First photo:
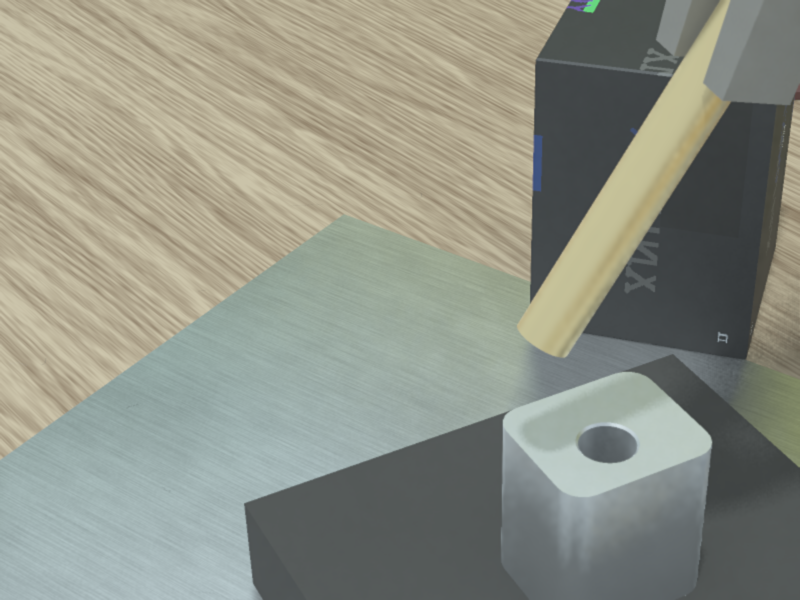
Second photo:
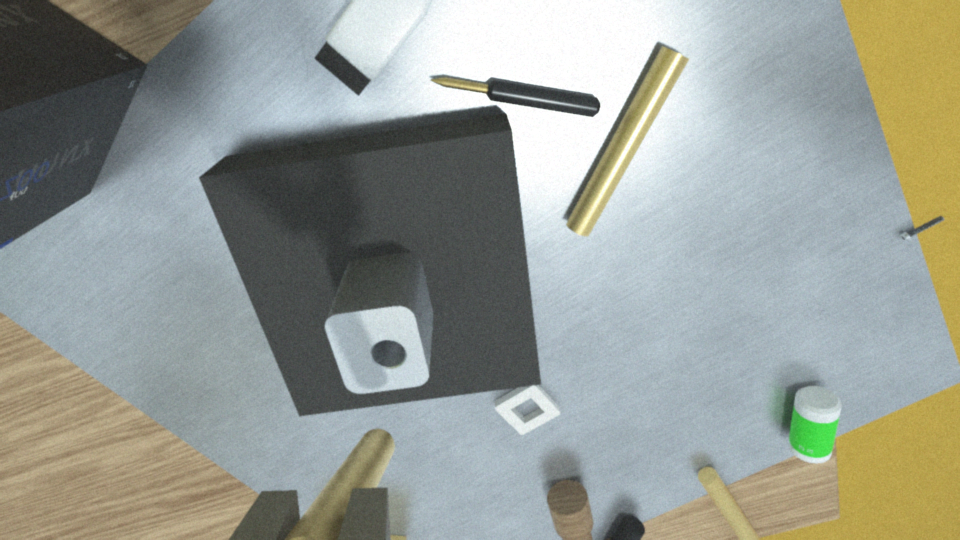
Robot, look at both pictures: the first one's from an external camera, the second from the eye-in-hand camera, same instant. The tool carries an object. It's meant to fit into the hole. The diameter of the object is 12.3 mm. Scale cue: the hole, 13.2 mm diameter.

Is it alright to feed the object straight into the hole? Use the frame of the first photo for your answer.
No. Tilt the object's back end 29° left and 16° closer to the camera, pivoting on its tip. Shift the object 15 mm right and 5 mm farther from the camera. Then push it straight in.
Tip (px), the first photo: (542, 339)
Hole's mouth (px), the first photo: (607, 442)
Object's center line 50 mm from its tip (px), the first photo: (669, 139)
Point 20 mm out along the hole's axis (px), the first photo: (611, 371)
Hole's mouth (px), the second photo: (388, 354)
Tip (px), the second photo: (377, 446)
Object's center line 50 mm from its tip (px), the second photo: (344, 499)
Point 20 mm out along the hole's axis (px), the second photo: (381, 389)
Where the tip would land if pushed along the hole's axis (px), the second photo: (387, 386)
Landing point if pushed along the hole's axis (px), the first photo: (539, 454)
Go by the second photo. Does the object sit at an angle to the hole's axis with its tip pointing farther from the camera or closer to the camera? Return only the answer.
Farther
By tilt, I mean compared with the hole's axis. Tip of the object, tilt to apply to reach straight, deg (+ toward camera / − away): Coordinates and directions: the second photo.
32°
